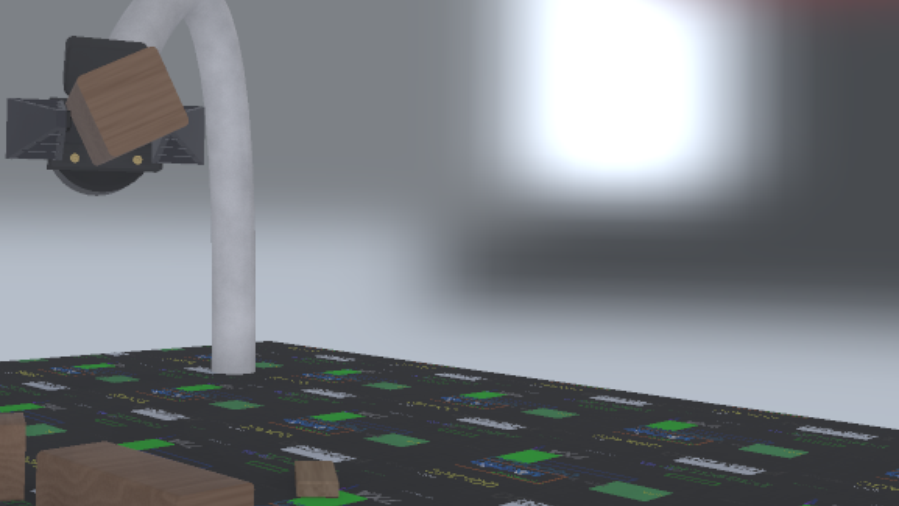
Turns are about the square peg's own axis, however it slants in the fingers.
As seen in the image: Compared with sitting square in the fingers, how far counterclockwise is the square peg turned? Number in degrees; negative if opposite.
+26

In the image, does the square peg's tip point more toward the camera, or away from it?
toward

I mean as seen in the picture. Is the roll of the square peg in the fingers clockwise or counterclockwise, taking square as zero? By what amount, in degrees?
counterclockwise, 26°
